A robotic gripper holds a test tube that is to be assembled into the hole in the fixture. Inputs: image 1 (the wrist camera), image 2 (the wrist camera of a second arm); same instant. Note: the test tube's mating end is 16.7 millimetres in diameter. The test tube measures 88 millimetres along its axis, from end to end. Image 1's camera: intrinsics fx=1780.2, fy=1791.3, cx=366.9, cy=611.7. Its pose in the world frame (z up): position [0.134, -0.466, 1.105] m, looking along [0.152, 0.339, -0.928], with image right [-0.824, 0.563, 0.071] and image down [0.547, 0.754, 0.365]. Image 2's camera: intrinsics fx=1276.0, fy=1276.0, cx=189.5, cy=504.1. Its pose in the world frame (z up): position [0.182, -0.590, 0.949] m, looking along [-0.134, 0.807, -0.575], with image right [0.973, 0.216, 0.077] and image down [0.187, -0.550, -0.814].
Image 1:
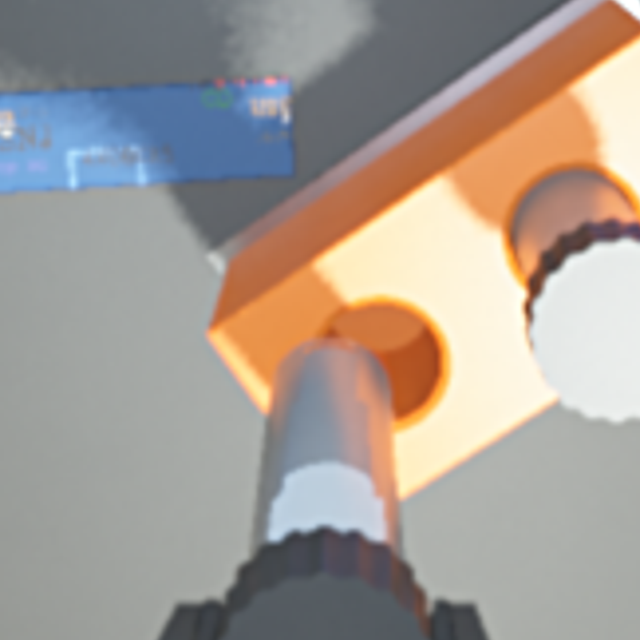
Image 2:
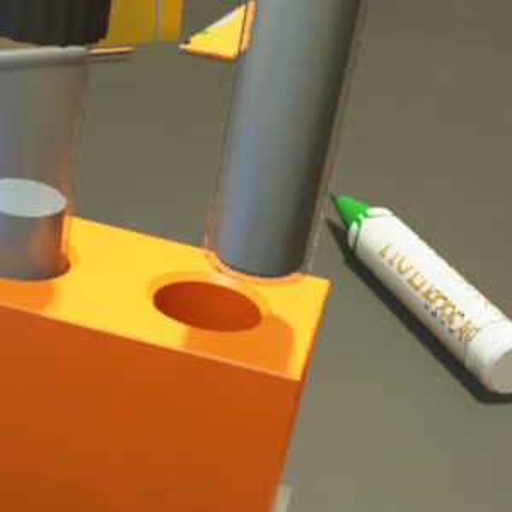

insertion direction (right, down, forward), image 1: [0.00, -0.41, 0.91]
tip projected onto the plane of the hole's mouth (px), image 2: (244, 317)
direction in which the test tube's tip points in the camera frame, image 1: [-0.01, -0.41, 0.91]
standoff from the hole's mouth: 9 mm
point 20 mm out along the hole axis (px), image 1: (381, 409)
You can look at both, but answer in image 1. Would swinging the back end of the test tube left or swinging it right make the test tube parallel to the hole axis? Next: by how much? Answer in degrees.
left, 1 degree
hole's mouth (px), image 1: (380, 366)
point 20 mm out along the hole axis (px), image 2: (230, 182)
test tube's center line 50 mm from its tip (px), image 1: (327, 528)
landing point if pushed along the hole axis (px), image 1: (331, 374)
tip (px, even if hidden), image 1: (329, 394)
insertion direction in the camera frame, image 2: [-0.16, 0.80, 0.58]
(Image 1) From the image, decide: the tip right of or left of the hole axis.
left
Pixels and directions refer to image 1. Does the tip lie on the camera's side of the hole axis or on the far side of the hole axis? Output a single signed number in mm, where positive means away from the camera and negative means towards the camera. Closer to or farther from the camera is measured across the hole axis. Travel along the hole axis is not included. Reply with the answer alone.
+1
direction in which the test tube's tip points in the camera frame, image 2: [-0.15, 0.80, 0.58]
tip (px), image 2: (255, 264)
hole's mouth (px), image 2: (208, 300)
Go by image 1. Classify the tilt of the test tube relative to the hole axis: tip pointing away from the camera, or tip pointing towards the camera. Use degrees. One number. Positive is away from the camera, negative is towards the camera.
0
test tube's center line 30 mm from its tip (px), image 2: (294, 70)
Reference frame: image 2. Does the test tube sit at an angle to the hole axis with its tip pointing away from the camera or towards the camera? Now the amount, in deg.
0 degrees
